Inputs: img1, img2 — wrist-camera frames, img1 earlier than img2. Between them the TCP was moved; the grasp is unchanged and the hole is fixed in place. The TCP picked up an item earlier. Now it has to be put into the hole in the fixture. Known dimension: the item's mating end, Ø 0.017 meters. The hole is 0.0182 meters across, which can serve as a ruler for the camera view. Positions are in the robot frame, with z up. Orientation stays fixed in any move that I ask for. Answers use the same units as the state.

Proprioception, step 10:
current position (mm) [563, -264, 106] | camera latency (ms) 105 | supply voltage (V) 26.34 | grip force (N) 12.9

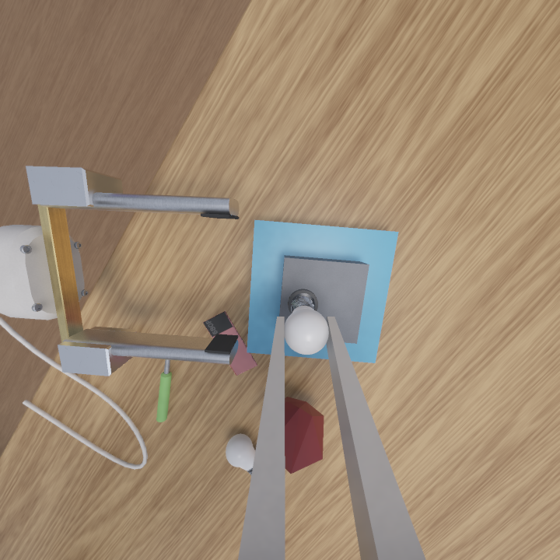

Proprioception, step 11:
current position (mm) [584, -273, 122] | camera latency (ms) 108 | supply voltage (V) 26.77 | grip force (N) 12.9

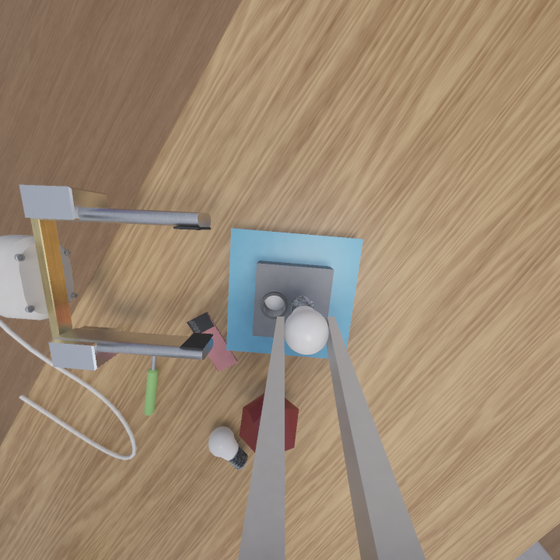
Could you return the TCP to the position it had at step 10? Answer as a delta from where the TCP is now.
[-21, 9, -16]
